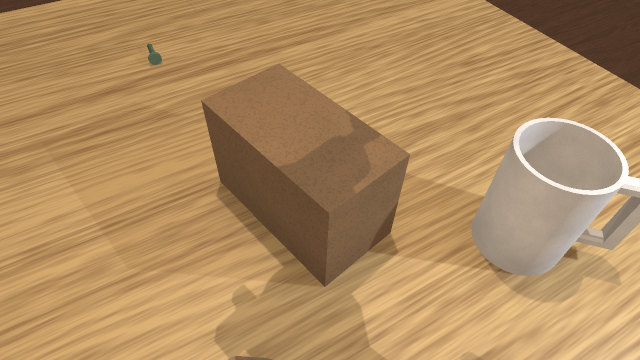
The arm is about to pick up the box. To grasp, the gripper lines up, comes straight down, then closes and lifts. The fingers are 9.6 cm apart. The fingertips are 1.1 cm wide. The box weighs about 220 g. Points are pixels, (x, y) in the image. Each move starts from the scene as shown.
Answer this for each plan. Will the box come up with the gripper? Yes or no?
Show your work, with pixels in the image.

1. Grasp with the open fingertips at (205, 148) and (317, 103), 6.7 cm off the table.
Way in: clear.
The fingers overlap it by 2.2 cm from their tips.
Width at the pads: 7.4 cm
Once gripped, the pads press on it about 10° from head-on.
Weight: about 220 g
Center of mass: (300, 170), 3.8 cm horizontally from the middle of where it's gripped
The pads can hold that.
Answer: Yes

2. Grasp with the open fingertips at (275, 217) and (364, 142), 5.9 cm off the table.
Way in: clear.
The fingers overlap it by 3.0 cm from their tips.
Width at the pads: 7.2 cm
Once gripped, the pads press on it about 5° from head-on.
Weight: about 220 g
Center of mass: (300, 170), 2.6 cm horizontally from the middle of where it's gripped
The pads can hold that.
Answer: Yes

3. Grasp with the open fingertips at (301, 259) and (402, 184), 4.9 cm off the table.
Way in: clear.
The fingers overlap it by 4.1 cm from their tips.
Width at the pads: 7.1 cm
Once gripped, the pads press on it head-on.
Weight: about 220 g
Center of mass: (300, 170), 6.5 cm horizontally from the middle of where it's gripped
The pads can hold that.
Answer: Yes

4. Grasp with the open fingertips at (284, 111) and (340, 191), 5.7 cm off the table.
Way in: a finger hits the box at (335, 163).
Answer: No

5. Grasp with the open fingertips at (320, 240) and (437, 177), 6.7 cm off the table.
Way in: clear.
The fingers overlap it by 2.3 cm from their tips.
They meet a corner or a slope.
That's too steep for friction to hold.
Answer: No

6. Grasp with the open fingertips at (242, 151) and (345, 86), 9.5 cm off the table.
Way in: clear.
Between the pads: nothing. They close 0.6 cm short of it.
Answer: No
